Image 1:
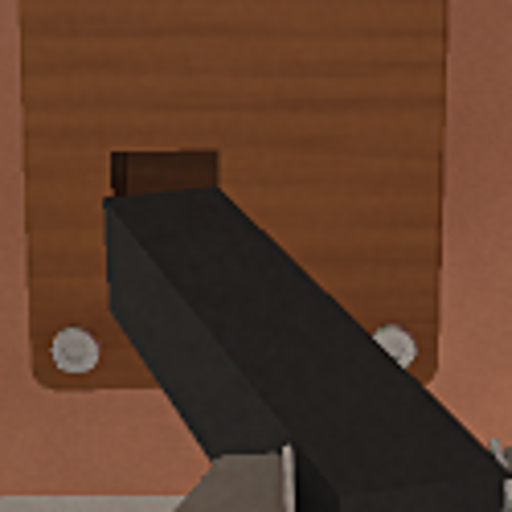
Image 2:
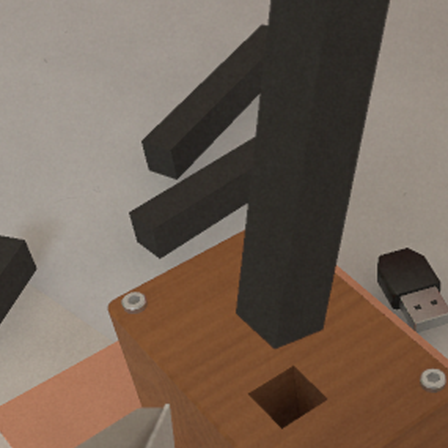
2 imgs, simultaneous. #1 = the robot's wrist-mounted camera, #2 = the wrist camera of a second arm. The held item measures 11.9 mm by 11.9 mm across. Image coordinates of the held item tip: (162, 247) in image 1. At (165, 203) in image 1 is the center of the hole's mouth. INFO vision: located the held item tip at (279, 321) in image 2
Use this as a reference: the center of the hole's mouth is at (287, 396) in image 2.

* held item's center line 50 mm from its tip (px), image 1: (297, 410)
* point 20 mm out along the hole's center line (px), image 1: (158, 248)
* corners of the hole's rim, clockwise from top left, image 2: (247, 393), (293, 365), (328, 399), (282, 429)
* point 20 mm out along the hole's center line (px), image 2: (279, 330)
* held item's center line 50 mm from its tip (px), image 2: (321, 56)
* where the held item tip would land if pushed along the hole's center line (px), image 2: (288, 393)
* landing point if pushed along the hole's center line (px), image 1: (170, 199)

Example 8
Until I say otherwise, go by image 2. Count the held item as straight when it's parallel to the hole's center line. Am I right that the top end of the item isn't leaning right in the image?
No

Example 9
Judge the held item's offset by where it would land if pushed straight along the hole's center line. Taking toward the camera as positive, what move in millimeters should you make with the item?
0.7 mm

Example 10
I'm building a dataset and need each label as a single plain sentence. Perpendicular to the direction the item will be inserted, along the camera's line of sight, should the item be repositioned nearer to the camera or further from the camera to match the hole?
It should be repositioned nearer to the camera.

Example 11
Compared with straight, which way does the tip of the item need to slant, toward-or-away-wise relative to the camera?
Away from the camera

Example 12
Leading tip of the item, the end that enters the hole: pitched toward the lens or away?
Toward the lens

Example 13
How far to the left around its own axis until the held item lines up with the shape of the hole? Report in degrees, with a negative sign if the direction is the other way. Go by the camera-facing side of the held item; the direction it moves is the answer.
1.9

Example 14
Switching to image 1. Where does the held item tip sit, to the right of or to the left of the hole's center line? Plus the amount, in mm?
right, 0.6 mm
